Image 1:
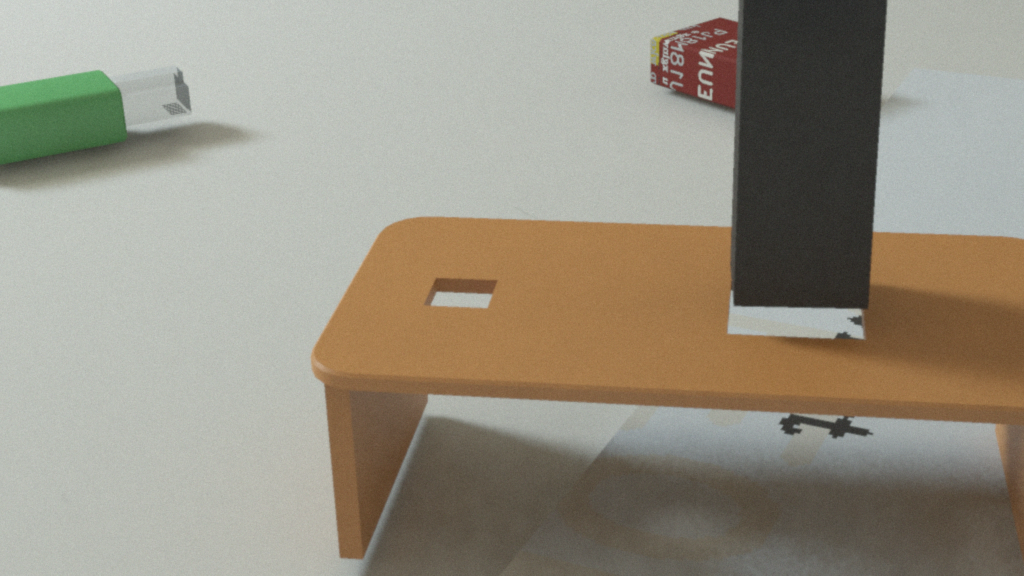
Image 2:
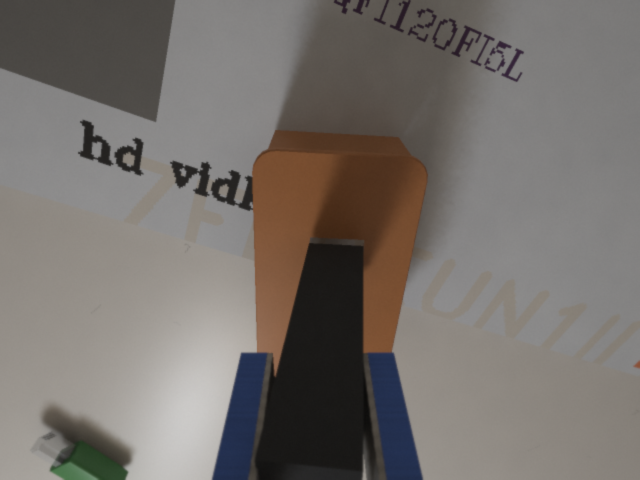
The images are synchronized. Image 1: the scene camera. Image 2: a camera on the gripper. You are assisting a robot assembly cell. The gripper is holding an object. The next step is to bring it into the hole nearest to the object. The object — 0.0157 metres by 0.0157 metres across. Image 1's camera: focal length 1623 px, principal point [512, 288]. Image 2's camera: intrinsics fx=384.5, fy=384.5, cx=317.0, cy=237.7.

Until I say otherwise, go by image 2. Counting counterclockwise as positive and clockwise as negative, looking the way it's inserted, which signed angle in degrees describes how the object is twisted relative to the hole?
3°
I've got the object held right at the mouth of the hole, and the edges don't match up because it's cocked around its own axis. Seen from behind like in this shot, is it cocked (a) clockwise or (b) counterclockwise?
b
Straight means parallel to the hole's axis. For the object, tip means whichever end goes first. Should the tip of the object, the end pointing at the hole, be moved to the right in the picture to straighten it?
No
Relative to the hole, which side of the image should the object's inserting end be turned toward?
Left
